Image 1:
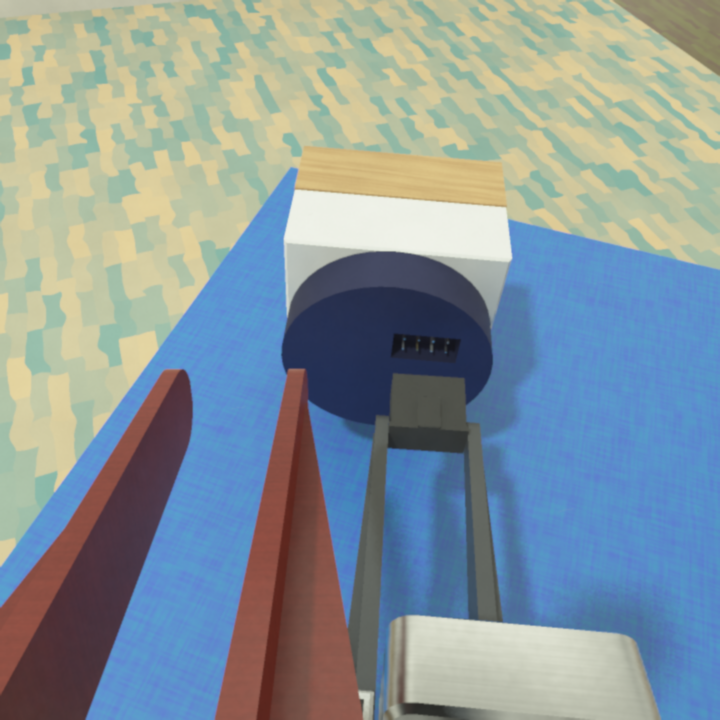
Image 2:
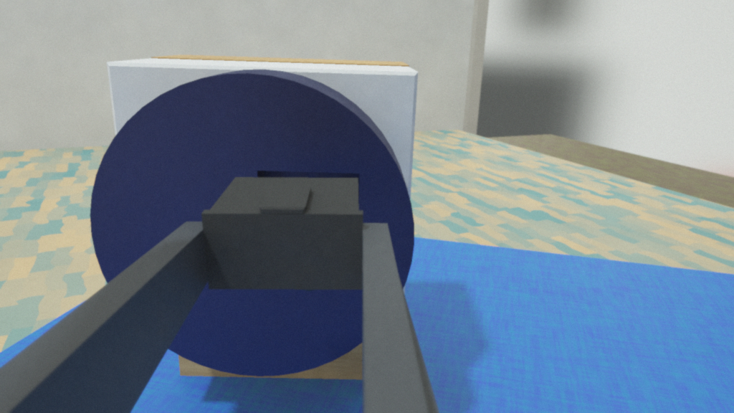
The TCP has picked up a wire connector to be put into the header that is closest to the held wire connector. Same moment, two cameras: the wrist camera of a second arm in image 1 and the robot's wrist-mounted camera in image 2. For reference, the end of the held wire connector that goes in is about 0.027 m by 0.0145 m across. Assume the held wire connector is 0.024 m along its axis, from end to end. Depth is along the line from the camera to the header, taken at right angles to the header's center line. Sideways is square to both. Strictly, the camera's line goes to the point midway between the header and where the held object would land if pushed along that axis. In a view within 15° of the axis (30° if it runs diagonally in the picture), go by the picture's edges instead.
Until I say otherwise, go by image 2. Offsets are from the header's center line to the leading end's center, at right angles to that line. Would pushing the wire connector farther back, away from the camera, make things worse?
No
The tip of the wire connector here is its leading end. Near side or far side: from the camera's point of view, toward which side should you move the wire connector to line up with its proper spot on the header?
Far side
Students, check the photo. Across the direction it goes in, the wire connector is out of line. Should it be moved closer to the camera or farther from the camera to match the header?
Farther
